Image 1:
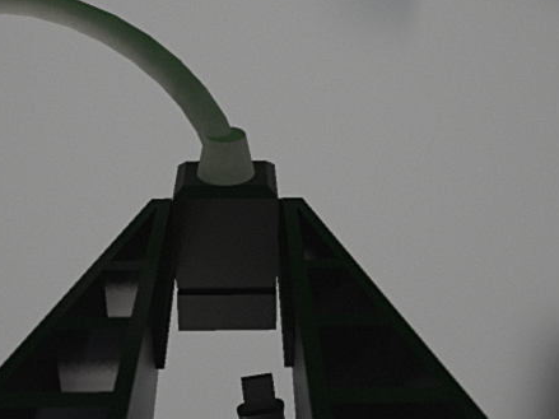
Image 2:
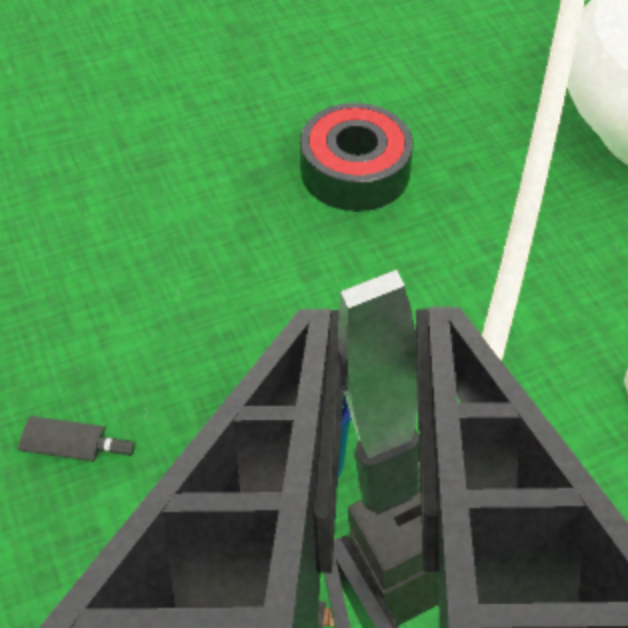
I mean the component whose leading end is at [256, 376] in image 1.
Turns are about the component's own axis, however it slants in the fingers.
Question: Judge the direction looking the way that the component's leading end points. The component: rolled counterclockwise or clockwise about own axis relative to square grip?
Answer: Counterclockwise
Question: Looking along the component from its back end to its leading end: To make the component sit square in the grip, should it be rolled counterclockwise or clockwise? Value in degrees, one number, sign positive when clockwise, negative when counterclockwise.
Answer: 23
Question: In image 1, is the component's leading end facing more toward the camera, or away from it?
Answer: Toward
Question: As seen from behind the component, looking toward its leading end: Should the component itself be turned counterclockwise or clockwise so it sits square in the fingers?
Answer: Clockwise
